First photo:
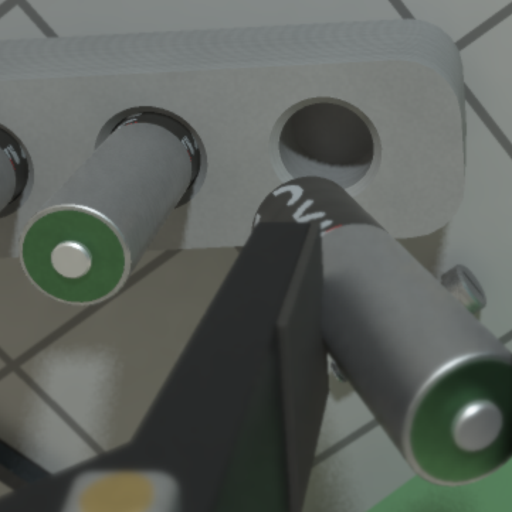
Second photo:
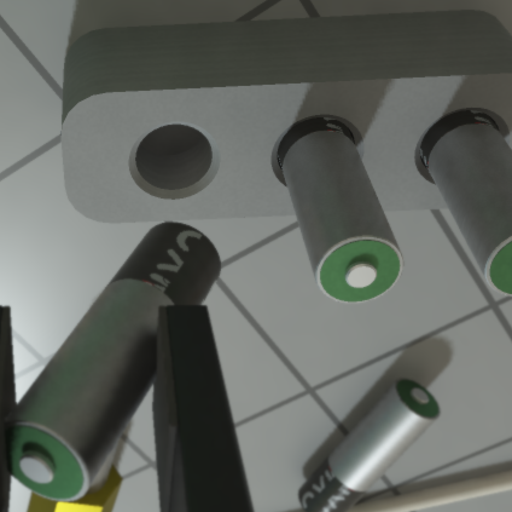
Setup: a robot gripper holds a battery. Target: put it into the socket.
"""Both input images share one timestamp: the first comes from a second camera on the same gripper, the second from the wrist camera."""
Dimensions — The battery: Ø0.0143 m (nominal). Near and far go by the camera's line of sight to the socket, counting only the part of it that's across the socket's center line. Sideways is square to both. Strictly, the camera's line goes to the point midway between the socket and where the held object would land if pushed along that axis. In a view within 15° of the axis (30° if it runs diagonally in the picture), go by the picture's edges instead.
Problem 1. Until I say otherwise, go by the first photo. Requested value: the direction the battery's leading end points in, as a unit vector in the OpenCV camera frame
[-0.45, -0.31, 0.84]
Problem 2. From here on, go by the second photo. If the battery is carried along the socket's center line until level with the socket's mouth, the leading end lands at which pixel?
(169, 162)
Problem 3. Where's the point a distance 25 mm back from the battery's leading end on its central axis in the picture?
(119, 347)
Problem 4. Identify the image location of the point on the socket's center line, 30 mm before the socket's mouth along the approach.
(187, 257)
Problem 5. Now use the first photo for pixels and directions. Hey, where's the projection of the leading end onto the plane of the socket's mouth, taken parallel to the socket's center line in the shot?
(331, 150)
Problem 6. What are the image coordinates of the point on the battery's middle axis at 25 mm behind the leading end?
(374, 307)
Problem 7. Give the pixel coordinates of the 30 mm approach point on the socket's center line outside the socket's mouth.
(296, 228)
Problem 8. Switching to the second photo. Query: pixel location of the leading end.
(181, 256)
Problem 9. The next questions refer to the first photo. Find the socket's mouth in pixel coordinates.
(325, 150)
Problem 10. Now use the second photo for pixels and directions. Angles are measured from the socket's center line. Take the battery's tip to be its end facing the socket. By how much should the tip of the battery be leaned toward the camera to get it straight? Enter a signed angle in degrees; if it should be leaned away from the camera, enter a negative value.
5°
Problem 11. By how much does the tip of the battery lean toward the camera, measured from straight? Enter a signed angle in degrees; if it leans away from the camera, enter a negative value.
-5°
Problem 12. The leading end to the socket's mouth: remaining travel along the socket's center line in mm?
29.7 mm
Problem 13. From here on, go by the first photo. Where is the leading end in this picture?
(303, 226)
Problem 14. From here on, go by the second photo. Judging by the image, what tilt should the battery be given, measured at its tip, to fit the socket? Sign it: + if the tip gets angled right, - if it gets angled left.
-26°
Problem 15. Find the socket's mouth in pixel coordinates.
(174, 161)
